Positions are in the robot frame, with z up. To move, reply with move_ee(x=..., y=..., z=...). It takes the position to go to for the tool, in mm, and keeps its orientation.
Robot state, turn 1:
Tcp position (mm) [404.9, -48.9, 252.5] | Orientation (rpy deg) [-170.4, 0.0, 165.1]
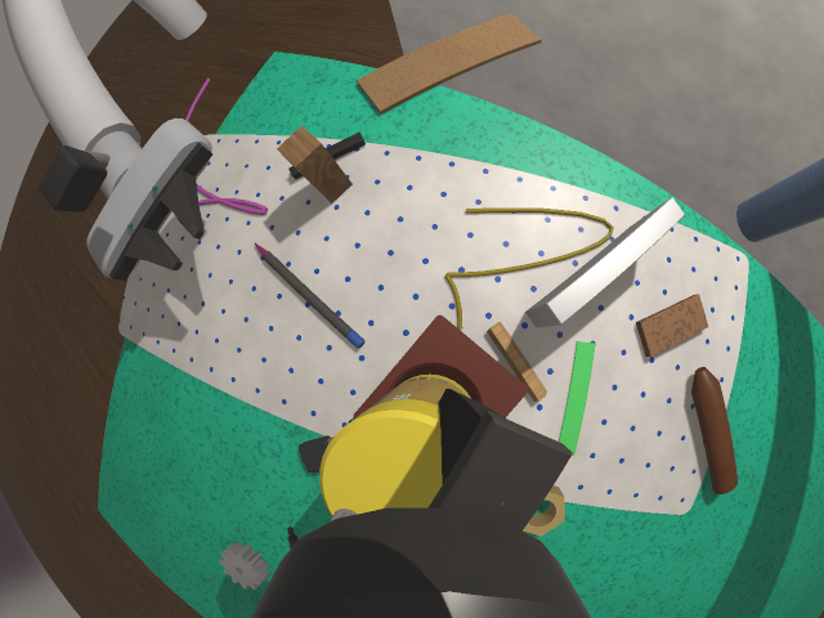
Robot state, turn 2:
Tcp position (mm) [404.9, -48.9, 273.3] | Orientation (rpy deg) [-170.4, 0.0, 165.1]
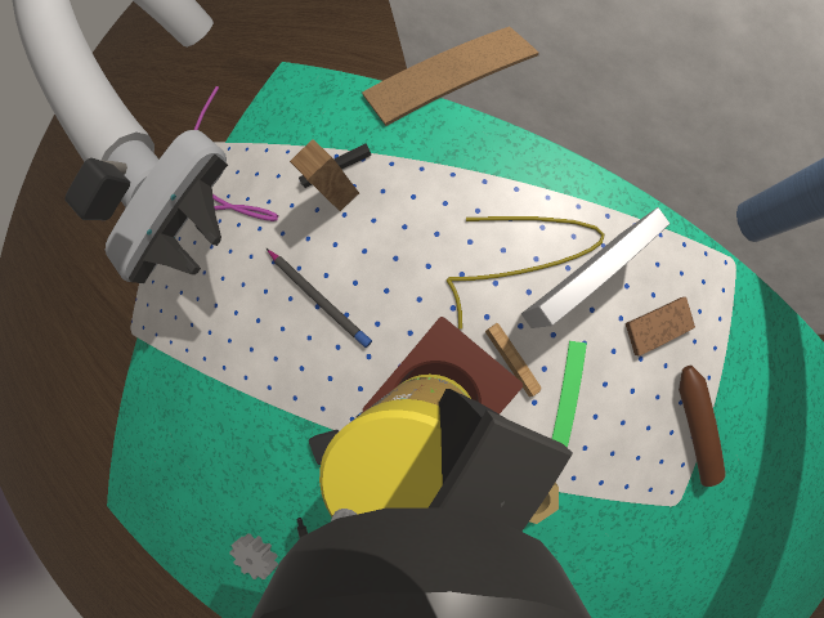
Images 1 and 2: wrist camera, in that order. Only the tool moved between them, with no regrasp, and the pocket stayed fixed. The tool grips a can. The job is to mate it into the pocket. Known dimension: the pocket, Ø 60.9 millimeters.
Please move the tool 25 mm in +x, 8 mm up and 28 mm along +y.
move_ee(x=429.9, y=-20.9, z=281.3)
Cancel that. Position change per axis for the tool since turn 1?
[0.0, 0.0, 20.8]
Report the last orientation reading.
[-170.4, 0.0, 165.1]
